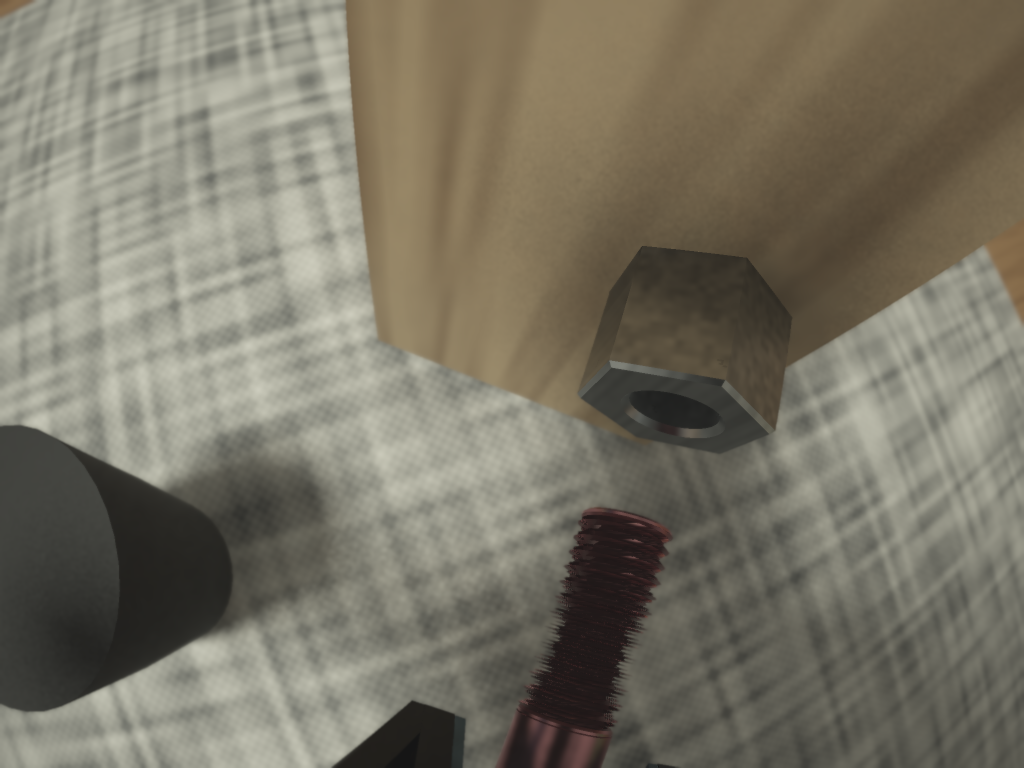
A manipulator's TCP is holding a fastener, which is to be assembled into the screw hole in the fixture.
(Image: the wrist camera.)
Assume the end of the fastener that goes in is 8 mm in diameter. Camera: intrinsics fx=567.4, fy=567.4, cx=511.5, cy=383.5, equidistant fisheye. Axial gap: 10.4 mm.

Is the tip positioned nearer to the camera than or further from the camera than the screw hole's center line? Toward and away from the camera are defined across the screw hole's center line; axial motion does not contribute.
nearer

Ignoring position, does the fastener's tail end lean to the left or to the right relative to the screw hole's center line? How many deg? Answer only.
1 degree right

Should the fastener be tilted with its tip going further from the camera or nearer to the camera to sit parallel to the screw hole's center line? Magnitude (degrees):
3 degrees nearer

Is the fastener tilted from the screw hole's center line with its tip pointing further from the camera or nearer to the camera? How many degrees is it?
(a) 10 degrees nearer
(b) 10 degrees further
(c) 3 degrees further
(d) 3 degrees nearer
c

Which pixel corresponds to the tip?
(627,522)

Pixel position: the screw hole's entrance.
(672,415)

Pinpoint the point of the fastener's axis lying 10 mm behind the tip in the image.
(592,640)

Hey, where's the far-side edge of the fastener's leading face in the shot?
(625,532)

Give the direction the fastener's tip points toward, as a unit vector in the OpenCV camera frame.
[0.32, -0.86, 0.39]

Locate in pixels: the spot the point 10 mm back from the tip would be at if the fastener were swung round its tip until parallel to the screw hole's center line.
(589,640)

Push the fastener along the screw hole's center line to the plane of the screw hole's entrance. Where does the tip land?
(660,408)

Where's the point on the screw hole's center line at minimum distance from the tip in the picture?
(641,529)
